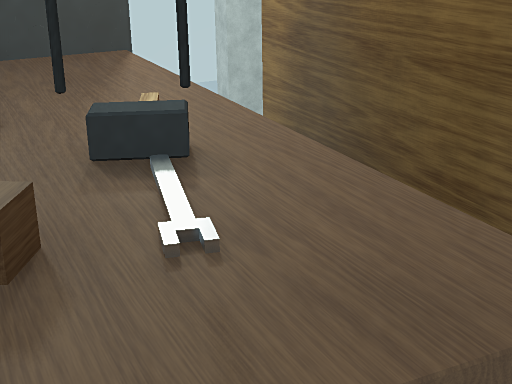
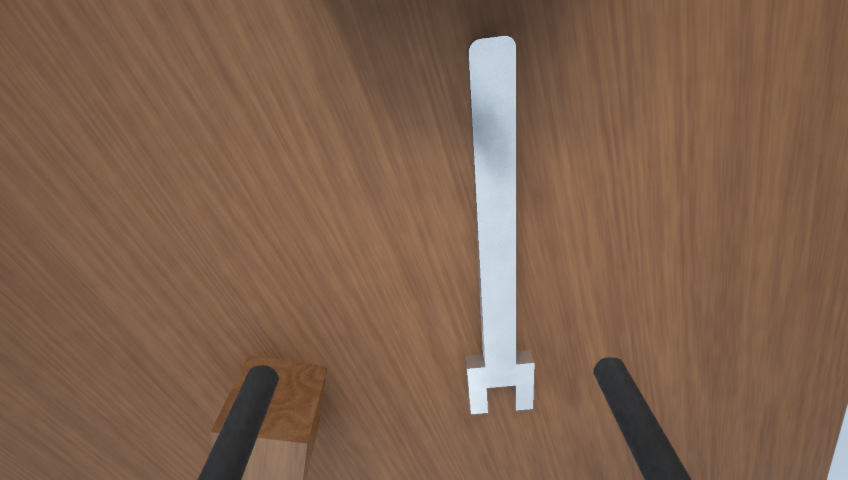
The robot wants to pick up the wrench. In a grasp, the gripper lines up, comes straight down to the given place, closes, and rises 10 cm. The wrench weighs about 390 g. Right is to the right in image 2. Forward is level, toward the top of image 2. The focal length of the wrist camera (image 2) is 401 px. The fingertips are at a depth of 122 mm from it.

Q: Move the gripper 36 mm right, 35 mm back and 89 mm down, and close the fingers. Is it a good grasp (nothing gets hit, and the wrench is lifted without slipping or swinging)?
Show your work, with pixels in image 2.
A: Open fingertips: (407, 287) and (583, 283)
Their height above the table: 6 mm
Way in: clear.
The fingers overlap it by 4 mm from their tips.
Width at the pads: 17 mm
Once gripped, the pads press on it about 5° from head-on.
Weight: about 390 g
Center of mass: (496, 283), 1 mm horizontally from the middle of where it's gripped
The pads can hold that.
Answer: Yes.

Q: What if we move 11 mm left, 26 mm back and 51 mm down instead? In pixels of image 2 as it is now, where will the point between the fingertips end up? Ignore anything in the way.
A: (406, 321)

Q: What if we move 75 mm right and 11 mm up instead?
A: (703, 396)

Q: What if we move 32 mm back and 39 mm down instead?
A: (431, 350)

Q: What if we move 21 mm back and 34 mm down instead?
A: (431, 339)

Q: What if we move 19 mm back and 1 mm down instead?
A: (434, 405)

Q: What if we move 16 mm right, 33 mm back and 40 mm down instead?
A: (467, 351)

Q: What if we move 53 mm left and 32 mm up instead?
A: (212, 478)

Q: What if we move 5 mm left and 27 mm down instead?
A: (418, 311)
